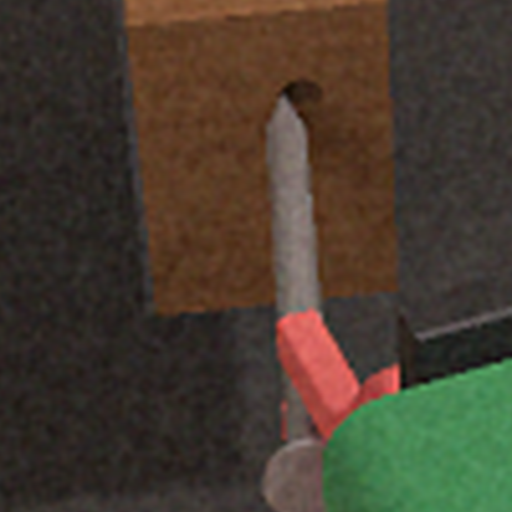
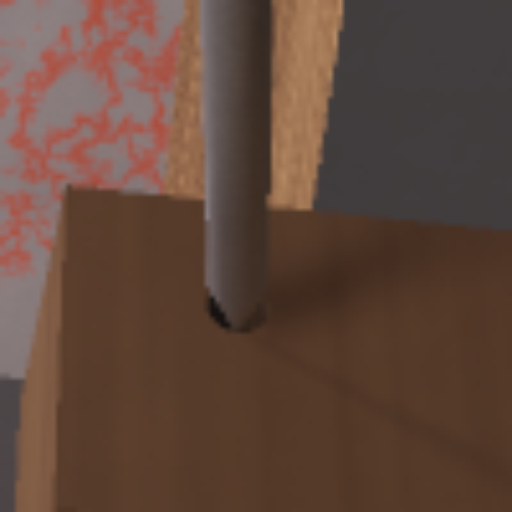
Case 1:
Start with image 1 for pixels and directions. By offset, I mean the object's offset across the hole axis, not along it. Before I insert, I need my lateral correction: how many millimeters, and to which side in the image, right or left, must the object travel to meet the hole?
2.4 mm, right
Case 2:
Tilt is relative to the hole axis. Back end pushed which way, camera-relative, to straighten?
Away from the camera.
